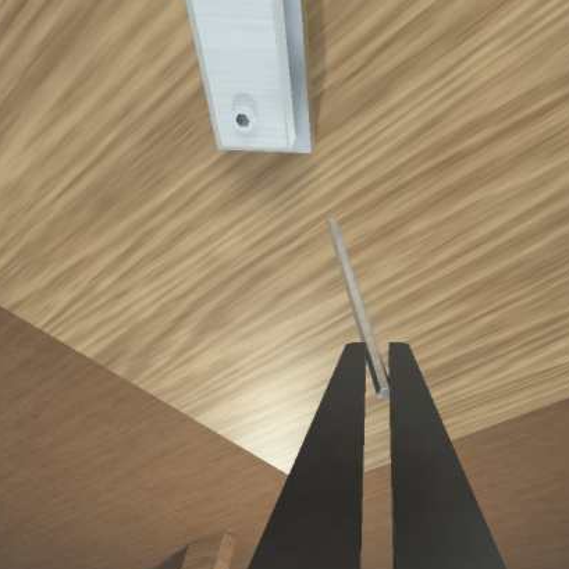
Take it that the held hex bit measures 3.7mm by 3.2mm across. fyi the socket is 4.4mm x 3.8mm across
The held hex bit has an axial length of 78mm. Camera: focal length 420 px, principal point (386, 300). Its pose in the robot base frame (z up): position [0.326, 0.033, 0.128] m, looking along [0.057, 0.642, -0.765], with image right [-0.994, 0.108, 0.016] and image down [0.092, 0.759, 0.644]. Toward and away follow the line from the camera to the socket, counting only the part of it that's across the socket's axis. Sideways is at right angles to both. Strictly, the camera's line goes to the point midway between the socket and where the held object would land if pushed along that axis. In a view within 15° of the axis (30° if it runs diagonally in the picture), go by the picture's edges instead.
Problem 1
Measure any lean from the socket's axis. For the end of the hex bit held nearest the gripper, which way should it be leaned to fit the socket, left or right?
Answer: left

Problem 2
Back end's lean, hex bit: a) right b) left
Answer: a

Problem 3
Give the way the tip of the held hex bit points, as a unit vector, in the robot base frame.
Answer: [0.23, -0.02, -0.97]

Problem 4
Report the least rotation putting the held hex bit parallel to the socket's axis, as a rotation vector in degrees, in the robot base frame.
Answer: [1, 13, 0]

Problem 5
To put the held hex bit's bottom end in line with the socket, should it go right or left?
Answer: Left

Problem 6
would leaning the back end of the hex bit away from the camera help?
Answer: yes

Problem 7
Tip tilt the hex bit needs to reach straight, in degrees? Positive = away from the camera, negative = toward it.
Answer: -7°

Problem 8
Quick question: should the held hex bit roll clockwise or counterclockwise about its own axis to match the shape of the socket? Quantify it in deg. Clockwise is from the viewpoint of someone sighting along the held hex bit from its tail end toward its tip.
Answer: Can't tell exactly from this view: probably between 13 deg clockwise and 17 deg counterclockwise. I'd look again from closer, or from another side.

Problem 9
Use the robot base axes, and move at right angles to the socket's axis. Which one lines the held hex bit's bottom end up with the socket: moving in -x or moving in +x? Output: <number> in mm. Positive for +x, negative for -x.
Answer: 22.4

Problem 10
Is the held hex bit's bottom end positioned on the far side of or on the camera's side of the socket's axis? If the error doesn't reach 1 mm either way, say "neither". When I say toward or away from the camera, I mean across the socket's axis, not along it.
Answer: Far side

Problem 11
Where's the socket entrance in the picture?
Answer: (242, 120)

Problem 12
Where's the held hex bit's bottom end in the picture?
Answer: (331, 221)

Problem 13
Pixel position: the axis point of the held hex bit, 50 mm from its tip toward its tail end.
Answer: (359, 312)

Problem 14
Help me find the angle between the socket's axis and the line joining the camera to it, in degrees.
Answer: 24 deg

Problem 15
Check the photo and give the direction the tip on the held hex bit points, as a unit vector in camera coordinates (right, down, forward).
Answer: [-0.25, -0.62, 0.74]

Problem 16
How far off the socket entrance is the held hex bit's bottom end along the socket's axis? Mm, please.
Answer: 7.3 mm

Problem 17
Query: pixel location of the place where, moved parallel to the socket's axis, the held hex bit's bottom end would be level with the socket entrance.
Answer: (333, 211)

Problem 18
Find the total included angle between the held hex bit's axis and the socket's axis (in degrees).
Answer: 13 deg
